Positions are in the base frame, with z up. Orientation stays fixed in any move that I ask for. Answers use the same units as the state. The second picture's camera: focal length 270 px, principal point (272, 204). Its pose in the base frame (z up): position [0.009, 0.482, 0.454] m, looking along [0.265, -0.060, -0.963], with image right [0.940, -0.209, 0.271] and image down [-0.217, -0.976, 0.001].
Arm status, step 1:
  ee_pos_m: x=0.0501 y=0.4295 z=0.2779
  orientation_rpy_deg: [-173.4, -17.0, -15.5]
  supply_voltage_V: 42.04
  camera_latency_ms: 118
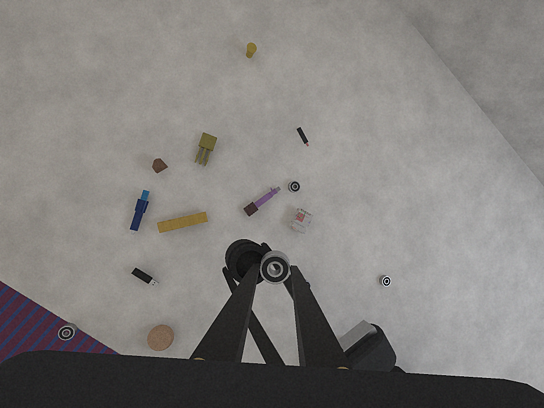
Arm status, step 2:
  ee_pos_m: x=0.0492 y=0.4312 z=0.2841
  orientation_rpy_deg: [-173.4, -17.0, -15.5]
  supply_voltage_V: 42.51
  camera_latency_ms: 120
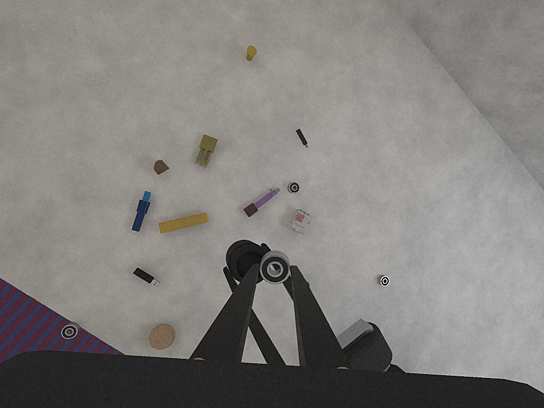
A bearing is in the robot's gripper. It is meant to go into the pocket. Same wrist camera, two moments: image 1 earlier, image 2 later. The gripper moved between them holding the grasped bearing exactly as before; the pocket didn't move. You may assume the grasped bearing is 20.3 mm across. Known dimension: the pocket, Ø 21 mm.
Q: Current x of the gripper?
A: 0.0492 m
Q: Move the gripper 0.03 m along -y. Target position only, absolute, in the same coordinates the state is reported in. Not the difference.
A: x=0.0492 y=0.4012 z=0.2841
